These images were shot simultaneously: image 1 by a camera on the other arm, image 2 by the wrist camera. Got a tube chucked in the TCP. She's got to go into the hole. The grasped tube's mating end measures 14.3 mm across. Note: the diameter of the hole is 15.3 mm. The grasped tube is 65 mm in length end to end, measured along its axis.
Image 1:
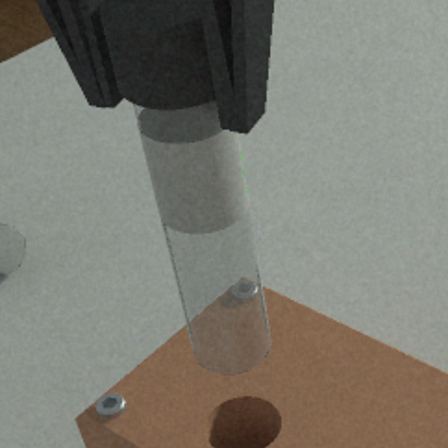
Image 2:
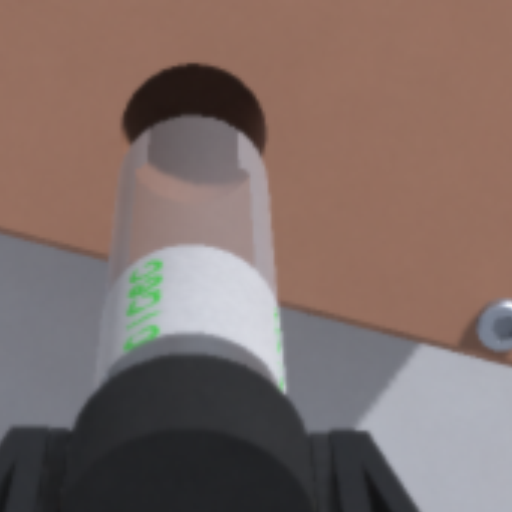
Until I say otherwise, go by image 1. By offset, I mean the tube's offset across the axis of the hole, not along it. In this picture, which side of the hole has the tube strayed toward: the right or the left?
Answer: It has strayed toward the right.
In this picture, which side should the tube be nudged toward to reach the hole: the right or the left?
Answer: It should be nudged toward the left.
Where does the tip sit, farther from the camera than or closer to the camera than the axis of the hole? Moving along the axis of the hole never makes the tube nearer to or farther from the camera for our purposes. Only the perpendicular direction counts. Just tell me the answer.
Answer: farther
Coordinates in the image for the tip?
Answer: [233, 349]
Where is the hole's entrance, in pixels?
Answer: [243, 425]
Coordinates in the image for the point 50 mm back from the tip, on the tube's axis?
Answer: [184, 105]
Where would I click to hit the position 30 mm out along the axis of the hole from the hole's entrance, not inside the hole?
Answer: [219, 312]
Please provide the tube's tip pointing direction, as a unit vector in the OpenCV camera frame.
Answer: [0.04, 0.67, 0.74]
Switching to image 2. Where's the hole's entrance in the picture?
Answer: [193, 134]
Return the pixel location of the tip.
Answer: [192, 184]
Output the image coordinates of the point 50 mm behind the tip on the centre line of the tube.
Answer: [189, 432]
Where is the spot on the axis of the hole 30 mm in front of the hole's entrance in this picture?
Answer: [192, 245]
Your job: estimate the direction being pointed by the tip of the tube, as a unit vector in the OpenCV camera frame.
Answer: [0.02, -0.47, 0.88]
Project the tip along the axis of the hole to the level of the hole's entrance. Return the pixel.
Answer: [193, 118]
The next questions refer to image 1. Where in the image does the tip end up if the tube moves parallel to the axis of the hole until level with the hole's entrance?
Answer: [246, 418]
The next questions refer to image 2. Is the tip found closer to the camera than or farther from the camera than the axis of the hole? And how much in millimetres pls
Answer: closer, 1.8 mm
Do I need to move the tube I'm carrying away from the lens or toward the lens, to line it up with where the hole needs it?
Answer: I need to move it away from the lens.
